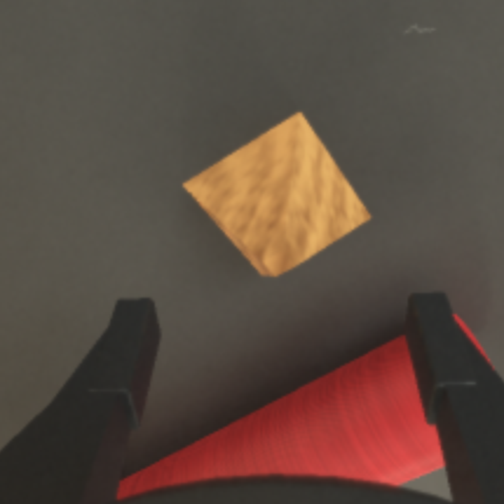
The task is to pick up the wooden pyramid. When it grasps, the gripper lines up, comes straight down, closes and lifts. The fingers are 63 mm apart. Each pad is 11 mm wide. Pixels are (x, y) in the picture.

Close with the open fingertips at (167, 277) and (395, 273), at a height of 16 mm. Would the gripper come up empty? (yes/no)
yes
